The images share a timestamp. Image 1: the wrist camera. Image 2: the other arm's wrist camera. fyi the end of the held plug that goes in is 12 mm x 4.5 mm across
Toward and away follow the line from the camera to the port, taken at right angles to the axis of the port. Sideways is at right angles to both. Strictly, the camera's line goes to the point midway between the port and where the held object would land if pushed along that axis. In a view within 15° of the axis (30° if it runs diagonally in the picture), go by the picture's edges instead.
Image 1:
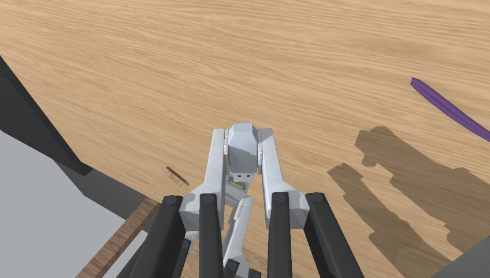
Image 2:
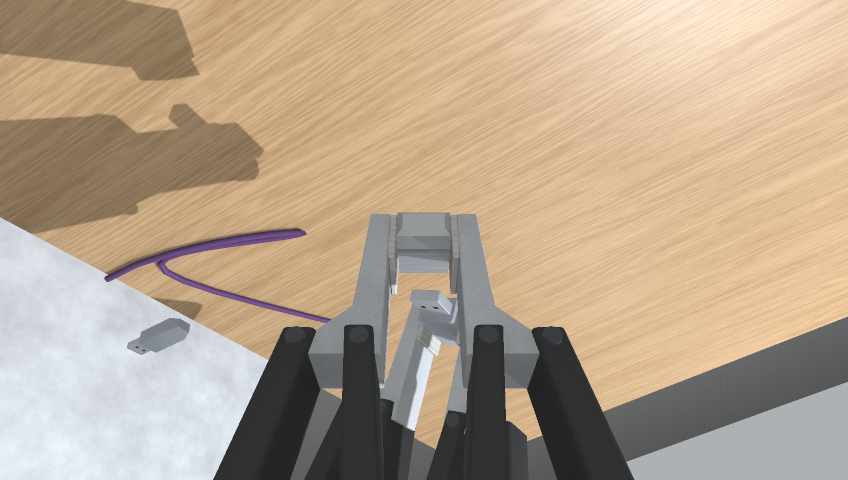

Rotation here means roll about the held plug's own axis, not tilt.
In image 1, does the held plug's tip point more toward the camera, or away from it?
away

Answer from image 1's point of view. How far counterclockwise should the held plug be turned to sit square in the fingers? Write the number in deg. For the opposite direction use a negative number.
0.0

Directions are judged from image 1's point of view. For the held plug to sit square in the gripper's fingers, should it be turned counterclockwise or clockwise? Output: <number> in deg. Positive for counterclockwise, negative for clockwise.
0.0
